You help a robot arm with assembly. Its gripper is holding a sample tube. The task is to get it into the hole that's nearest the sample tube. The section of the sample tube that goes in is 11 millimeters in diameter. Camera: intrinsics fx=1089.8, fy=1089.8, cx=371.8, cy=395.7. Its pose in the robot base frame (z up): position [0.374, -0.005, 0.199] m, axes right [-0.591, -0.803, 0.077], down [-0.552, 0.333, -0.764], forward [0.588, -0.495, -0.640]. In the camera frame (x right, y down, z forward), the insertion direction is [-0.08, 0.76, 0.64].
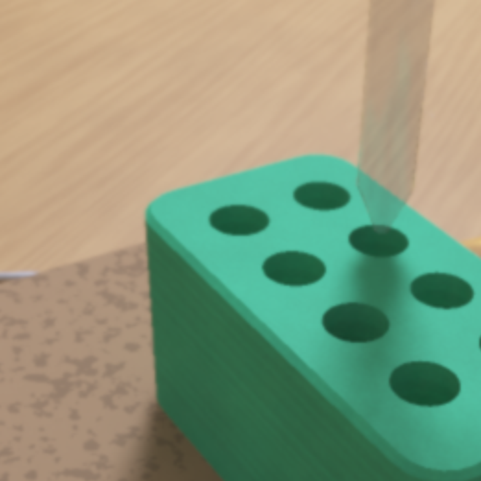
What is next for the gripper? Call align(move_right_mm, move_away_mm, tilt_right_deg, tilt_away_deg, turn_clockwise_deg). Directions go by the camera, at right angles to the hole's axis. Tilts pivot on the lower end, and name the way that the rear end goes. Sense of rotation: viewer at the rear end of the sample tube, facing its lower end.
align(-0.3, -0.1, 0, 0, 0)

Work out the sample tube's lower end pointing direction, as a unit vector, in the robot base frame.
[0.00, -0.01, -1.00]

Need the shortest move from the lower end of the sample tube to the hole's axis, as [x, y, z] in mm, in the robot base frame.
[0.2, 0.3, 0.0]

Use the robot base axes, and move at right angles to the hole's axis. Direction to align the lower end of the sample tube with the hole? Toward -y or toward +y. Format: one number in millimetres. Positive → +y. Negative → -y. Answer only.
0.3

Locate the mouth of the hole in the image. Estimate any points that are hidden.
(378, 240)

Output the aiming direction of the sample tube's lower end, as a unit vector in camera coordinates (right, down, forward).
[-0.07, 0.76, 0.64]

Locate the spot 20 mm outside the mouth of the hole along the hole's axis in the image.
(387, 148)

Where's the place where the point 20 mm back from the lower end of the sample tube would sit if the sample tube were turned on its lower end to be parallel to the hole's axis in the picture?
(390, 136)

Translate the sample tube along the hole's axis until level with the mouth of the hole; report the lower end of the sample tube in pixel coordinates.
(380, 240)
